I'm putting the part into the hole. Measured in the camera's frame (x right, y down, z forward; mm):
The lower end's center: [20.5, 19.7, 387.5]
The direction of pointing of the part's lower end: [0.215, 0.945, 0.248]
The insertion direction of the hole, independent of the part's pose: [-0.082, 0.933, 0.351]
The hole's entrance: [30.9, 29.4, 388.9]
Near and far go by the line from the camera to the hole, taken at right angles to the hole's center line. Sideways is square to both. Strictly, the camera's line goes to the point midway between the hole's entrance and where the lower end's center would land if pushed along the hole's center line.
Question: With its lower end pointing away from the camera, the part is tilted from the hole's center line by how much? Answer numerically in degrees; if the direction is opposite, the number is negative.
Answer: -4

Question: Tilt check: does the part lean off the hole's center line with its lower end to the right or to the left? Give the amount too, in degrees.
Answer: 18 degrees right

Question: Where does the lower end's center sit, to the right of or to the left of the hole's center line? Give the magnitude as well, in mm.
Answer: 11.3 mm left
